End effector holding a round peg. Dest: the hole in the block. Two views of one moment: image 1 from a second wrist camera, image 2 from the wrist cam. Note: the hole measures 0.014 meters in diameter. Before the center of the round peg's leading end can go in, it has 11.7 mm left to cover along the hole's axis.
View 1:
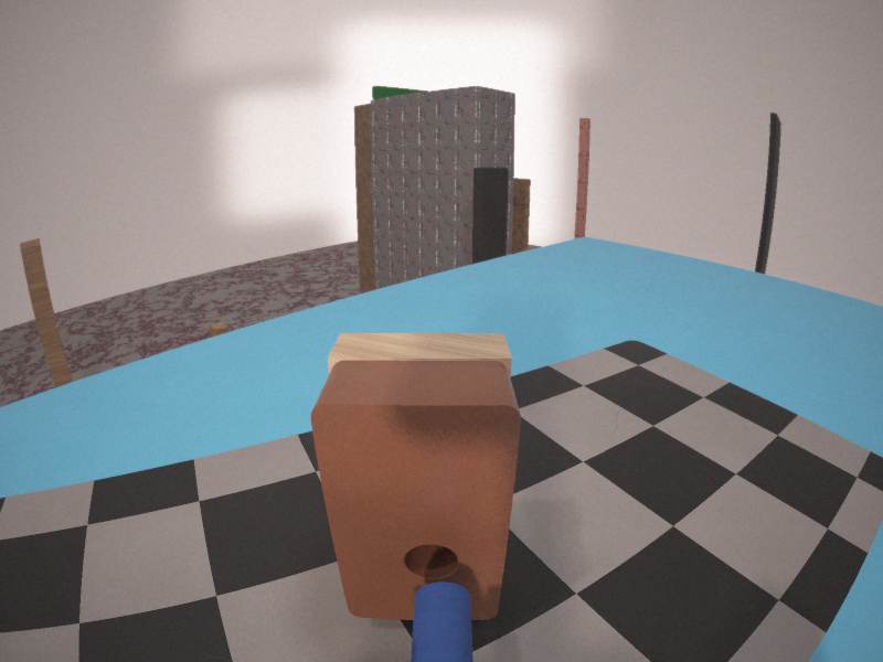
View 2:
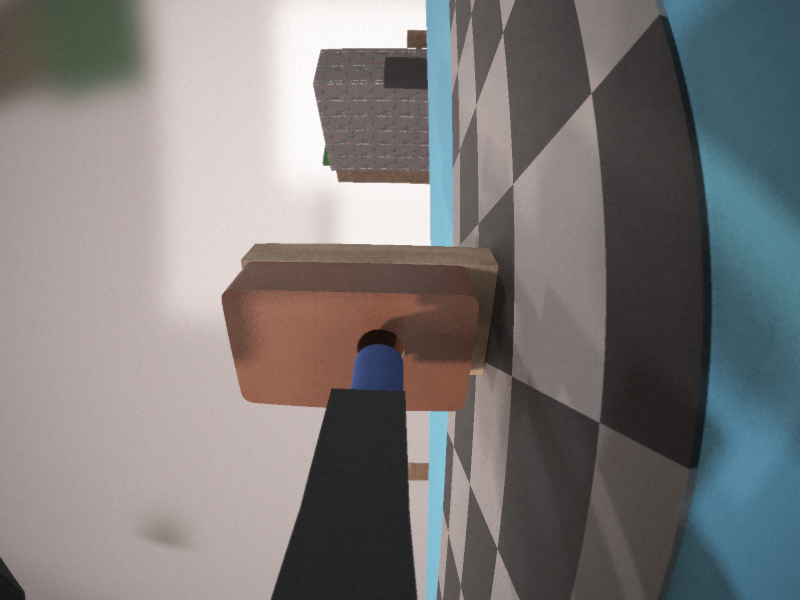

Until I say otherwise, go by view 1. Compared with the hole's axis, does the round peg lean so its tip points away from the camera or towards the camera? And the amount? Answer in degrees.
0°
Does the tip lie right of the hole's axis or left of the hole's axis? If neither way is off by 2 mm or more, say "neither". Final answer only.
right
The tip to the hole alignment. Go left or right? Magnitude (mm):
3.0 mm left
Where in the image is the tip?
[442, 598]
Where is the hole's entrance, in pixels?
[431, 562]
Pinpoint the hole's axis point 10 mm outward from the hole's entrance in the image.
[430, 592]
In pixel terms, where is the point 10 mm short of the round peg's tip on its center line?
[442, 631]
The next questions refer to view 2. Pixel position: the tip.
[379, 364]
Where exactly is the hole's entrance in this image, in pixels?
[380, 349]
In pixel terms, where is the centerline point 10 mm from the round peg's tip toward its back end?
[377, 387]
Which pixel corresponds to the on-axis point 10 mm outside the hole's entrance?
[378, 369]
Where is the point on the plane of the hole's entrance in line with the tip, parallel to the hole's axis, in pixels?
[381, 341]
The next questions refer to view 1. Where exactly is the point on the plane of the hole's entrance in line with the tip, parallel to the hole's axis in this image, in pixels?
[442, 563]
